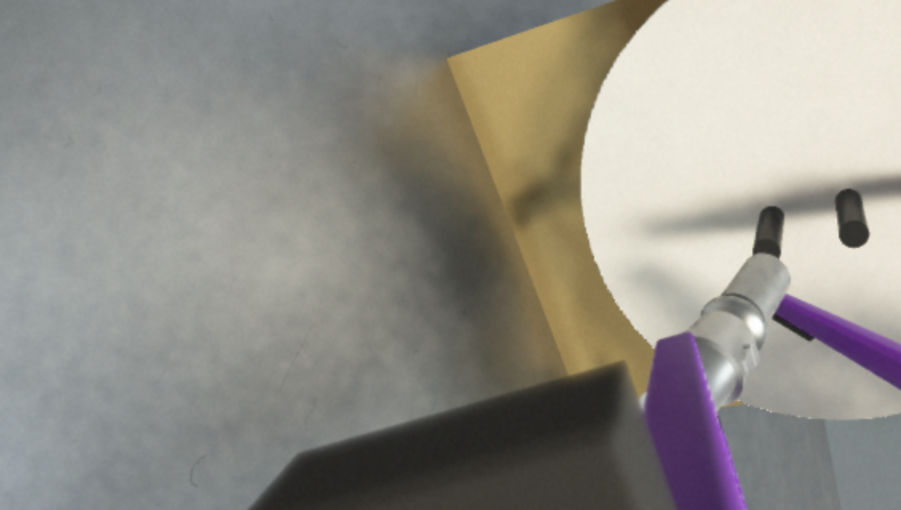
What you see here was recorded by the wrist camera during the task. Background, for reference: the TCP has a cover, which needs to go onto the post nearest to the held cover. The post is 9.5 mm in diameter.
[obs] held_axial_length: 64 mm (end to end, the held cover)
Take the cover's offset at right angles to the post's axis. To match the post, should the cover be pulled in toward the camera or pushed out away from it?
Pushed out

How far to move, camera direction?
3.4 mm away from the camera.

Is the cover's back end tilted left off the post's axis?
Yes
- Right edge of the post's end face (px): (780,254)
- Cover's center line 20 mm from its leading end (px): (743,311)

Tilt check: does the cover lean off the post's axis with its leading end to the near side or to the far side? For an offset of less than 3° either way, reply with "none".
Near side

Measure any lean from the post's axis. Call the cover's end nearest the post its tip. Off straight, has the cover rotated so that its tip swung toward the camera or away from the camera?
Toward the camera
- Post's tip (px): (766,252)
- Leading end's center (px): (766,275)
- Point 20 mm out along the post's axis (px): (762,277)
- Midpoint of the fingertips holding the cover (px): (691,390)
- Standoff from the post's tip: 25.0 mm

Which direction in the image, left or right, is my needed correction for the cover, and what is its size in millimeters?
Left, 1.1 mm

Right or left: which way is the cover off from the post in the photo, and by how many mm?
Right, 1.1 mm
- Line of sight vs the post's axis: 23°
